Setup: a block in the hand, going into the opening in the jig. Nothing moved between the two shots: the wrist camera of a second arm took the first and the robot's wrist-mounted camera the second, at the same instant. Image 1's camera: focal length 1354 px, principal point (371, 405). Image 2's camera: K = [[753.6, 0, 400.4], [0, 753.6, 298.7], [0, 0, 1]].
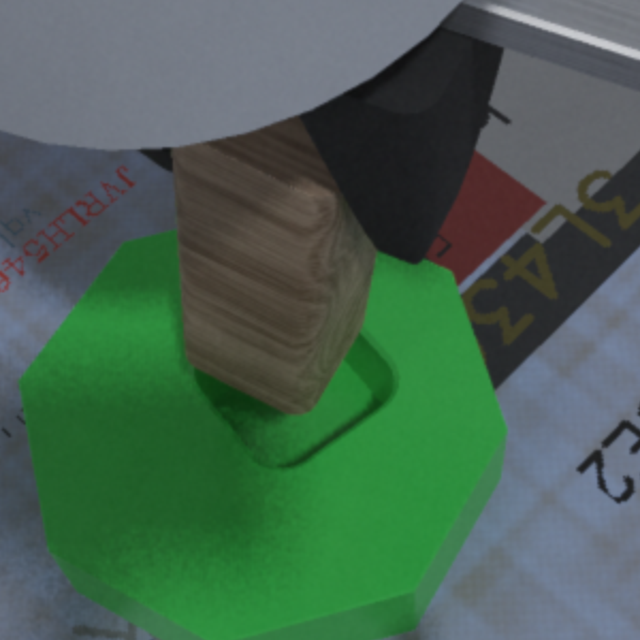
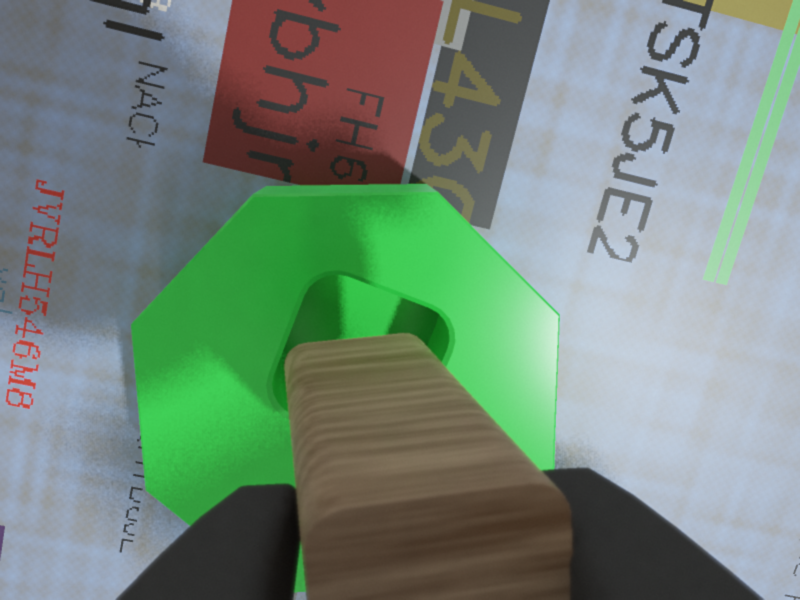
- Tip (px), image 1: (275, 334)
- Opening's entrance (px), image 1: (293, 372)
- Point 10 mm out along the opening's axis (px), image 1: (288, 347)
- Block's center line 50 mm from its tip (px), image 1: (286, 167)
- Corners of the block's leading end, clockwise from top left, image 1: (247, 249), (372, 311), (305, 423), (176, 358)
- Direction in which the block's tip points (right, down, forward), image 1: [-0.09, 0.42, 0.90]
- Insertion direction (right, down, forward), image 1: [0.03, 0.44, 0.90]
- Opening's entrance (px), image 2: (360, 363)
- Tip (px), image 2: (359, 406)
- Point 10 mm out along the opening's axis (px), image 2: (361, 379)
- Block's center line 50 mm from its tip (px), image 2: (413, 538)
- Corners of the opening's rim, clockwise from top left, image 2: (315, 265), (460, 320), (403, 455), (262, 405)
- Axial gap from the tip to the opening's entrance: 18.3 mm
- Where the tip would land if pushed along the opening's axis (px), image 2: (359, 374)
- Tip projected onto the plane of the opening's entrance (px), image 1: (284, 381)

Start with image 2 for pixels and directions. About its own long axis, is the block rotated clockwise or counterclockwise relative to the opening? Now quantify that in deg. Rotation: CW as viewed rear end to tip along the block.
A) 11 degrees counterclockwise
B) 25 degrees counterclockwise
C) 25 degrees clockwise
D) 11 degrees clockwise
B

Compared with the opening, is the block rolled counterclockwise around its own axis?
Yes

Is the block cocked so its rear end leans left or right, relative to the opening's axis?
Right

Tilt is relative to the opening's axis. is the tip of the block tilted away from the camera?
yes

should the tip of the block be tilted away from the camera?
no

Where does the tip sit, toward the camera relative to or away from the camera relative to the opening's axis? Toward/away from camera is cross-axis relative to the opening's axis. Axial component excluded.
Away

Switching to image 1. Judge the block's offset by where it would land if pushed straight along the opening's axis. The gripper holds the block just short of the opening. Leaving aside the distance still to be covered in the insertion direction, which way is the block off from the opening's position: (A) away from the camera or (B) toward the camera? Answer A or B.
B
